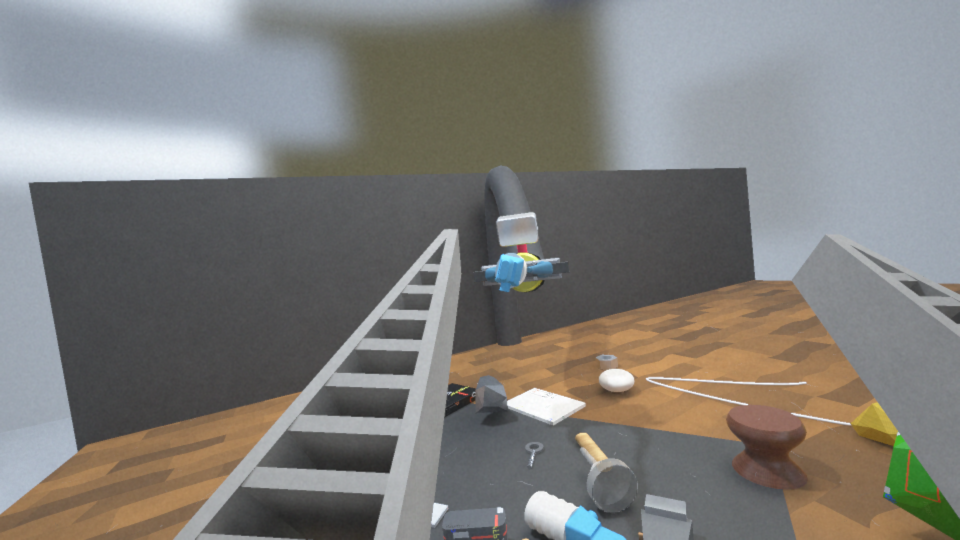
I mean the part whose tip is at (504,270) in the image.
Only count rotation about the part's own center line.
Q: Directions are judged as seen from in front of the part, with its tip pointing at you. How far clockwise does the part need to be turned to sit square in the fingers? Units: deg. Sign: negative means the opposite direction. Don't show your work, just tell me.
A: -19.2
